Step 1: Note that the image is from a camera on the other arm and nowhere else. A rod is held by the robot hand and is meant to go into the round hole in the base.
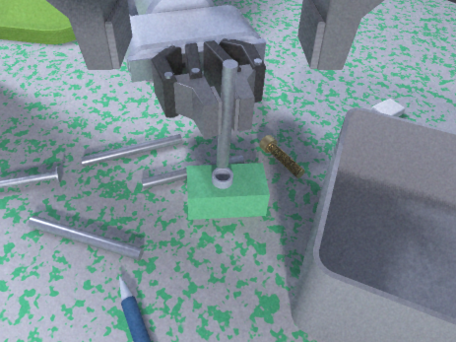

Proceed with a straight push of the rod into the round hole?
Yes. It's lined up and straight, so push it straight in.
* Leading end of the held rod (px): [222, 164]
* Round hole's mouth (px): [222, 174]
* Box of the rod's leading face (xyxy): [216, 159, 228, 168]
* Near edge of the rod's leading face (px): [222, 168]
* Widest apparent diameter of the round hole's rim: 15 px
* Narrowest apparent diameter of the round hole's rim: 11 px
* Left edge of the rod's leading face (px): [216, 163]
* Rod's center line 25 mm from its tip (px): [224, 135]
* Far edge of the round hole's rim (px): [223, 168]
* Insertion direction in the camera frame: [-0.02, 0.75, 0.67]
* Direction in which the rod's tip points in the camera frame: [-0.04, 0.72, 0.69]
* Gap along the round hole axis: 9.6 mm
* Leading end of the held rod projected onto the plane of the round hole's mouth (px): [221, 174]
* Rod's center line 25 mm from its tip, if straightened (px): [223, 134]
